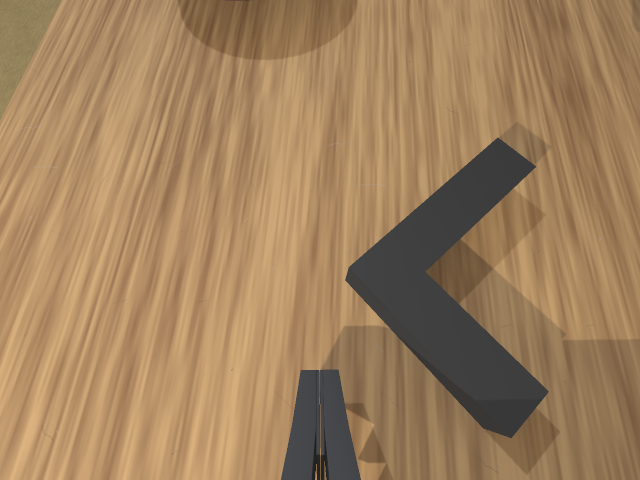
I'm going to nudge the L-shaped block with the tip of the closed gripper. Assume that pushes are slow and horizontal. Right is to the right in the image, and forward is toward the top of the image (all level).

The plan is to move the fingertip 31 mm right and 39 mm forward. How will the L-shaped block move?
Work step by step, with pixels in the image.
The push goes from [319, 385] to [393, 285].
In the image, it goes mostly up.
The center of mass is at [444, 267].
The push's line passes left of the center of mass.
Pushing up, left of the center of mass, turns it clockwise.
Answer: It slides, and turns clockwise by about 10° (seen from above).

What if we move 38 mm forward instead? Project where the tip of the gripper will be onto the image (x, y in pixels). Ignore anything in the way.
[319, 287]
